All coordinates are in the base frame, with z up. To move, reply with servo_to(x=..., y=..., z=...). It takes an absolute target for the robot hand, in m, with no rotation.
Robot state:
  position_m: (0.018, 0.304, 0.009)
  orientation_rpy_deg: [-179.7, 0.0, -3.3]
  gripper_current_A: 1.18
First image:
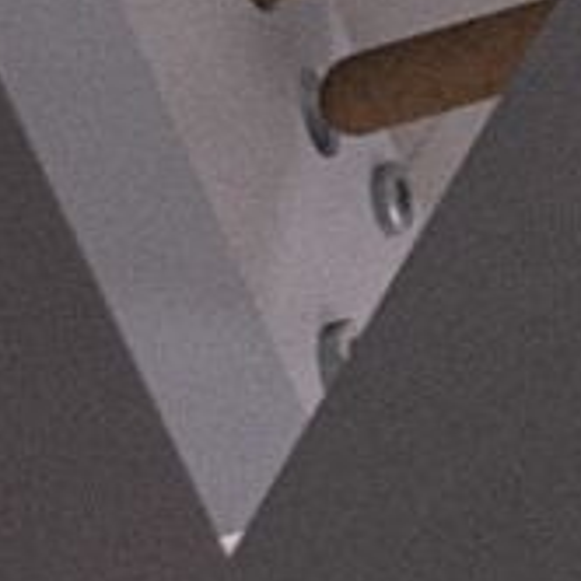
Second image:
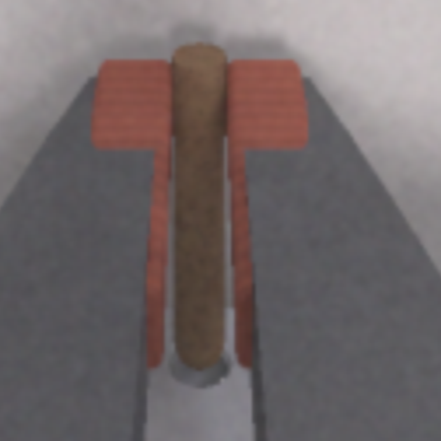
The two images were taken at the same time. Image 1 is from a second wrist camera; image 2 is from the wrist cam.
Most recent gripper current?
1.18 A
